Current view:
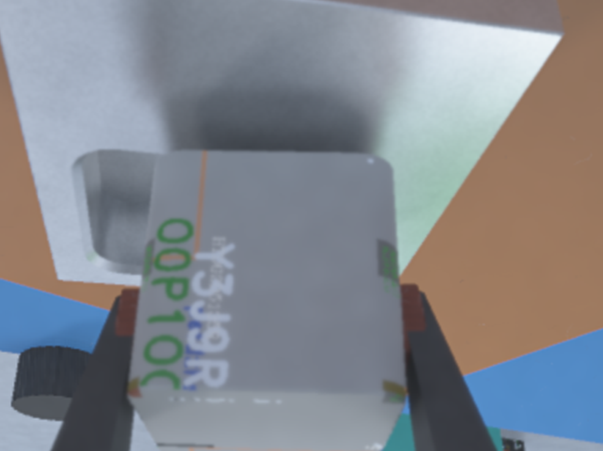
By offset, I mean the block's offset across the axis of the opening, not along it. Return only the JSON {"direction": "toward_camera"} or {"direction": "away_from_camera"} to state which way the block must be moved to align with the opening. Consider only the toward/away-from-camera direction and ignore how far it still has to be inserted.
{"direction": "away_from_camera"}
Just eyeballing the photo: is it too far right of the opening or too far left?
It's too far right.
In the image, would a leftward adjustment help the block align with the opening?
Yes
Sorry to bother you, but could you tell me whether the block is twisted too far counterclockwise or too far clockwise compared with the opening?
Counterclockwise
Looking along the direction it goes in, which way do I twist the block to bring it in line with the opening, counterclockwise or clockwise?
Twist it 9° clockwise.
